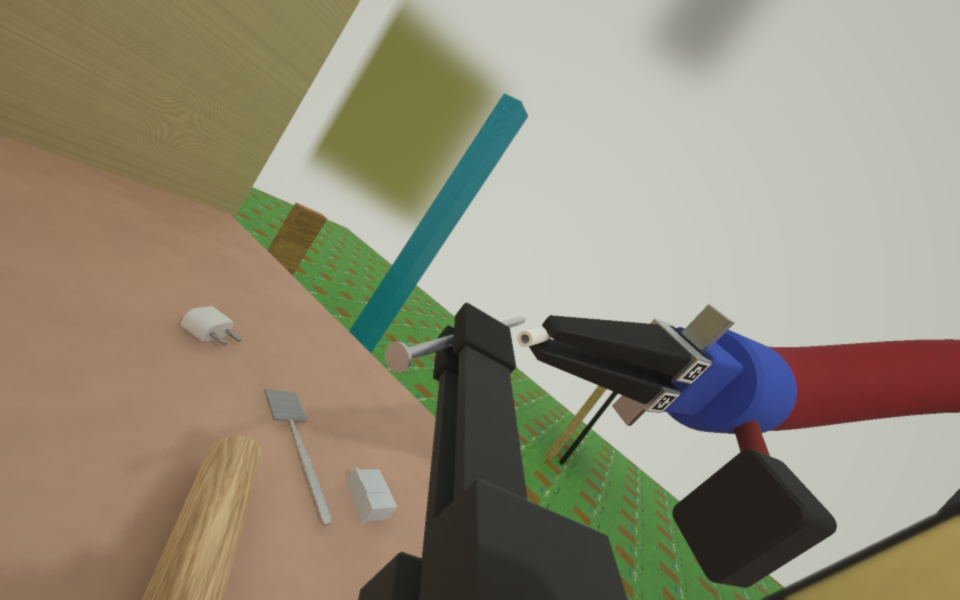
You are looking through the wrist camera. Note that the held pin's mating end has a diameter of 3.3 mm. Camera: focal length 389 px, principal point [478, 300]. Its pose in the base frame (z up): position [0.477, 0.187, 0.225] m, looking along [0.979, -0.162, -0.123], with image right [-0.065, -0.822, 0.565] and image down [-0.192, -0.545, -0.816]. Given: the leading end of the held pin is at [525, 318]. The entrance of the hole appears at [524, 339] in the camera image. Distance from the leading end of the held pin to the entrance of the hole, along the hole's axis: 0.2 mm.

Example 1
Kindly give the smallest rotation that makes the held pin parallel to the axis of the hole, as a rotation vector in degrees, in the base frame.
[3, 6, 1]
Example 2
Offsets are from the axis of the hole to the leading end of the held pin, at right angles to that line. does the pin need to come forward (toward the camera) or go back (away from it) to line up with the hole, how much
back, 2.1 mm
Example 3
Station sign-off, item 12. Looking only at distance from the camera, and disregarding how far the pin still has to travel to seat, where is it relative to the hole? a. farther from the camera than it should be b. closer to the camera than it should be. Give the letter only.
b
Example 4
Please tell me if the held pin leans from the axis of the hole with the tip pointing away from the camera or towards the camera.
Towards
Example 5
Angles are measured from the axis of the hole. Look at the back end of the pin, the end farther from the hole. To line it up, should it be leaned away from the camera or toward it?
Toward it
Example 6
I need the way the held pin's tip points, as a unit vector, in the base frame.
[0.83, -0.51, 0.23]
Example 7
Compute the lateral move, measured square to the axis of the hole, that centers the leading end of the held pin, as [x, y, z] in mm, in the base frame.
[-1.4, -4.1, -6.8]
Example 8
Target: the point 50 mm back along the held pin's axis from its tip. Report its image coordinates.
[457, 339]
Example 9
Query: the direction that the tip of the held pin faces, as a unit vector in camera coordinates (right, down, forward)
[0.50, -0.07, 0.87]
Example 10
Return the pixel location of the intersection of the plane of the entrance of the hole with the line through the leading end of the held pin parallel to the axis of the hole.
[525, 318]
